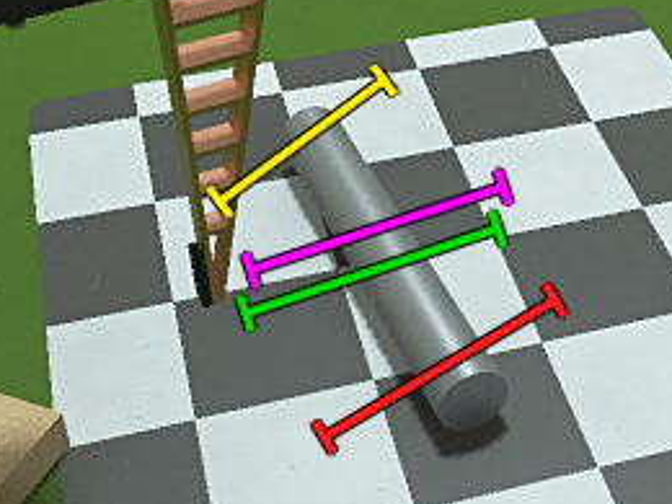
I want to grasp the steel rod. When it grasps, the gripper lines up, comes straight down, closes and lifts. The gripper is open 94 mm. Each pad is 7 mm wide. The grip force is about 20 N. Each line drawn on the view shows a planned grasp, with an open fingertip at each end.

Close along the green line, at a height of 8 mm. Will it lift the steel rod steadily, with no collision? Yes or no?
Yes
